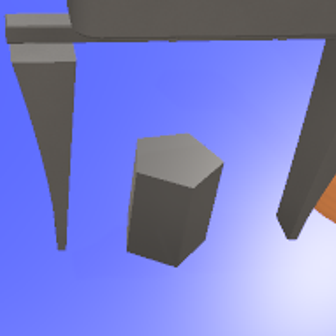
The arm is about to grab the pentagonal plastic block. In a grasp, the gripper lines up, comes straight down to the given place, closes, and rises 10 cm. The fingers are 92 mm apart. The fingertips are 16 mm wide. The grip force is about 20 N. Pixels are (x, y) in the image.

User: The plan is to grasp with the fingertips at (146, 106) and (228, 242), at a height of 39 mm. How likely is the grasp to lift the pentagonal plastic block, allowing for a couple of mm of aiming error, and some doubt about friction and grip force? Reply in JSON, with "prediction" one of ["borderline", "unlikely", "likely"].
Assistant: {"prediction": "likely"}
